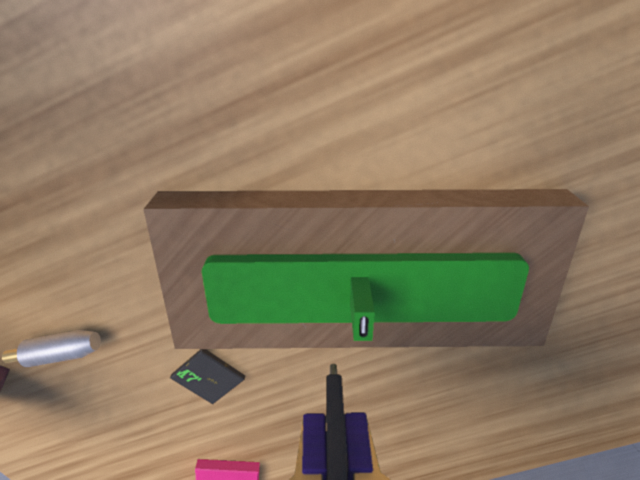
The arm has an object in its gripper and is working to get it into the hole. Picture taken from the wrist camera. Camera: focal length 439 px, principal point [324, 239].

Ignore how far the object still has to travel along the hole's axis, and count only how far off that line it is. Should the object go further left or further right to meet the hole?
right
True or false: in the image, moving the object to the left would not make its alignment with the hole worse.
False
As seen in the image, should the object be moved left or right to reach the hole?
Right
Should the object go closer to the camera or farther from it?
Closer
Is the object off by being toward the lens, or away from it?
Away from the lens, 14 mm.
